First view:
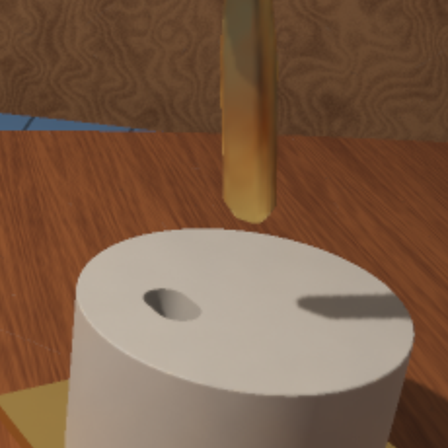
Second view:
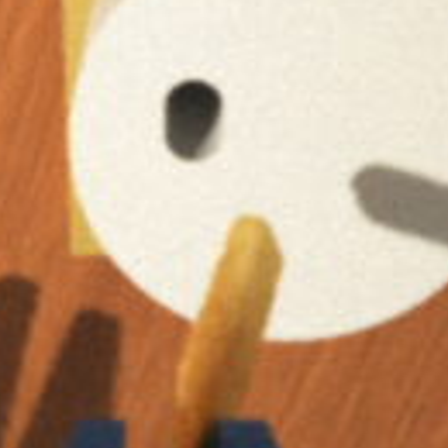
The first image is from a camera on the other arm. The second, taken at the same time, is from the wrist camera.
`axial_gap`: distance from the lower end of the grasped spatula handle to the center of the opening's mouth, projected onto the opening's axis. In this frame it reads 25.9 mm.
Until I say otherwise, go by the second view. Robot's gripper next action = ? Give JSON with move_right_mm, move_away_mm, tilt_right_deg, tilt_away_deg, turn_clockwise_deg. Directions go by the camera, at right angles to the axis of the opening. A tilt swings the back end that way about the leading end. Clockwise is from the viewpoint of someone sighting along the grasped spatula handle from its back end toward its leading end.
{"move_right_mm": -9.9, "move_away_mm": -11.4, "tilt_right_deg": 13, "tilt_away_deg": -3, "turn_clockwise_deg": 23}
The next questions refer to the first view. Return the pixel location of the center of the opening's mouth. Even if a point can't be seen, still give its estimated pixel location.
(172, 304)
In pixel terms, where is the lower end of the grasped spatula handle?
(249, 215)
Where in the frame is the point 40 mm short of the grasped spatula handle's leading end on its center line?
(248, 53)
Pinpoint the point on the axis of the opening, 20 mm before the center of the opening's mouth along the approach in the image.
(181, 227)
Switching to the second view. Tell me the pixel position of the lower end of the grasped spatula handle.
(260, 234)
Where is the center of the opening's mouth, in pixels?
(193, 121)
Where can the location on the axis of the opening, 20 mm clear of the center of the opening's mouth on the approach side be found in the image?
(195, 164)
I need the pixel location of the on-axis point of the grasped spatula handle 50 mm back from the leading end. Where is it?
(203, 415)
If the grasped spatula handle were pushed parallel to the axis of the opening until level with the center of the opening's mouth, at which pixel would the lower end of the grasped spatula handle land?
(252, 173)
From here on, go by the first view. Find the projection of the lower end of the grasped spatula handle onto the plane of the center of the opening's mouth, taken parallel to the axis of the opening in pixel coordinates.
(234, 316)
